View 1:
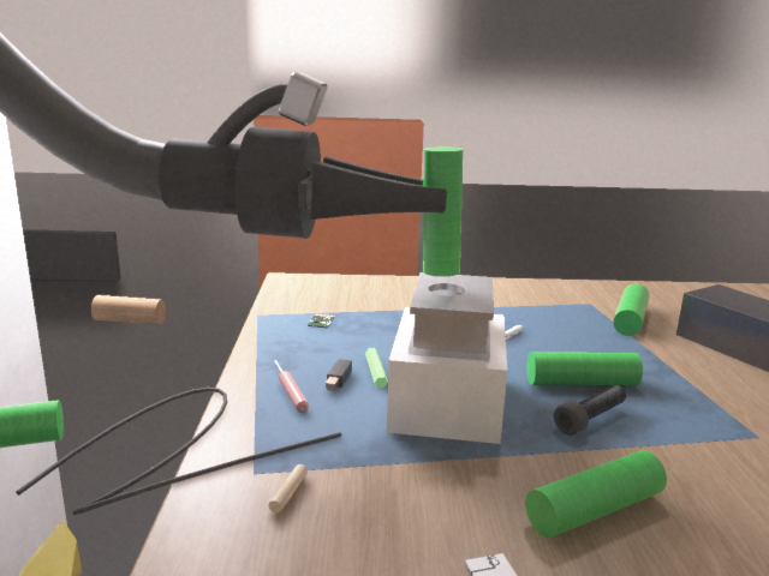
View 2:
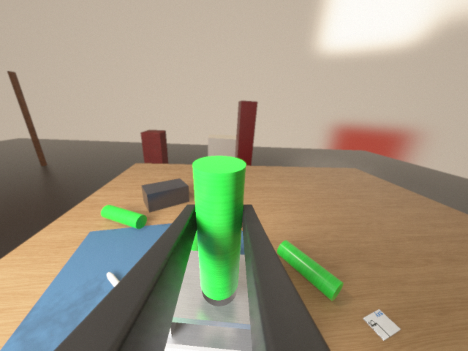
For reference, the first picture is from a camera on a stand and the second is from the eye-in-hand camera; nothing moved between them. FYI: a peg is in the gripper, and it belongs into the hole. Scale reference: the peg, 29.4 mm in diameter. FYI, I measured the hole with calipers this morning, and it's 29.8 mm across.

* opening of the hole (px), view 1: [446, 289]
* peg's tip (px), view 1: [441, 271]
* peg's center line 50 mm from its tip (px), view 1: [442, 209]
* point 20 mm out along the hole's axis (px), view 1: [448, 265]
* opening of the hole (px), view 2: [219, 287]
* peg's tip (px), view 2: [219, 280]
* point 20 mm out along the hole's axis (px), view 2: [220, 269]
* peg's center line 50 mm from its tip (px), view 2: [219, 229]
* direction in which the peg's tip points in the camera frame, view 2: [-0.03, 0.92, 0.40]
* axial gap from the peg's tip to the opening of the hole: 14.7 mm
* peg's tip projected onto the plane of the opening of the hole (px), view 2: [218, 293]
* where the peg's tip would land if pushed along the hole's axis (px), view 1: [440, 288]
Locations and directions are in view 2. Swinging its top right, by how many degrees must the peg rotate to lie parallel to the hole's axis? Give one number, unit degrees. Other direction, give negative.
2
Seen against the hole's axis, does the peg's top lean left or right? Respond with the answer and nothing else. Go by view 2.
left
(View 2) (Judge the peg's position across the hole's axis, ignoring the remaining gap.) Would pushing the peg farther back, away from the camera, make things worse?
No
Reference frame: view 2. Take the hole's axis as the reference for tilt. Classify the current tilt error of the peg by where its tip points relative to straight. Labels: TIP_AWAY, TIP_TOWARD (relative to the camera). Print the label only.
TIP_AWAY
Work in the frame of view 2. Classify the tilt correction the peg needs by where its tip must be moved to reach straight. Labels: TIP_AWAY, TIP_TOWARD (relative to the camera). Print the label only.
TIP_TOWARD
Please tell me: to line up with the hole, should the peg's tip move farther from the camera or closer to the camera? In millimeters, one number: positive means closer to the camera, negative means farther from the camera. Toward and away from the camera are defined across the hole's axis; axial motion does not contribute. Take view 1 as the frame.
0.2
